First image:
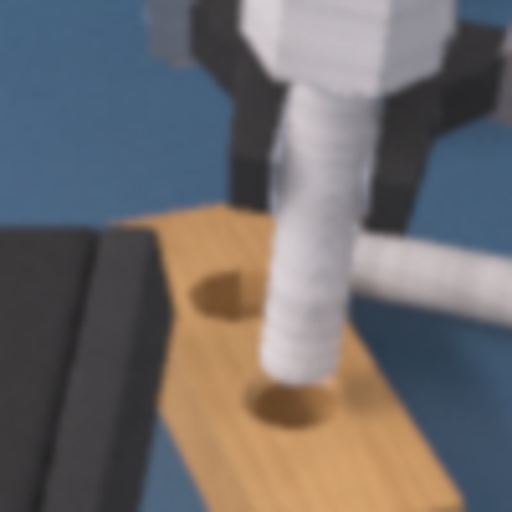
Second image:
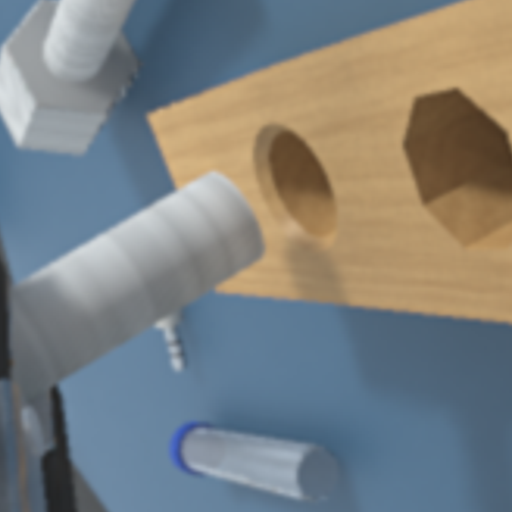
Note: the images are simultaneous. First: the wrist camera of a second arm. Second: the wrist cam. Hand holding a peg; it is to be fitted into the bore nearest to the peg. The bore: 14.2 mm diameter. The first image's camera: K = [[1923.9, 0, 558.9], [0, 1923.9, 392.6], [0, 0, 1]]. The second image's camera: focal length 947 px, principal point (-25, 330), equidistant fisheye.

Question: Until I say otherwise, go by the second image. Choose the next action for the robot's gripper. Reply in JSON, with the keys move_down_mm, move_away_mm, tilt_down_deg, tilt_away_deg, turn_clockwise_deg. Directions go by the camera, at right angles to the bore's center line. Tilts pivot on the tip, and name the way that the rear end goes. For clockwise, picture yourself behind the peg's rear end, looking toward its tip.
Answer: {"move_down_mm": -0.1, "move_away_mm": -1.7, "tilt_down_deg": -6, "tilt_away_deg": -4, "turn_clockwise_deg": 0}
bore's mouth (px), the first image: (294, 398)
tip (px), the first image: (299, 361)
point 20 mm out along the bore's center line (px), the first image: (292, 296)
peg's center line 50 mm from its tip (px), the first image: (335, 87)
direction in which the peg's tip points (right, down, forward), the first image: [-0.18, 0.79, 0.58]
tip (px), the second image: (234, 216)
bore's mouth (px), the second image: (293, 188)
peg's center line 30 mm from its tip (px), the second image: (24, 341)
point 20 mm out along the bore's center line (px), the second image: (158, 250)
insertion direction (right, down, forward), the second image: [0.90, -0.41, 0.15]
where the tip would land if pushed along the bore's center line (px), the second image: (288, 192)
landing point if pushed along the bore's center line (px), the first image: (300, 403)
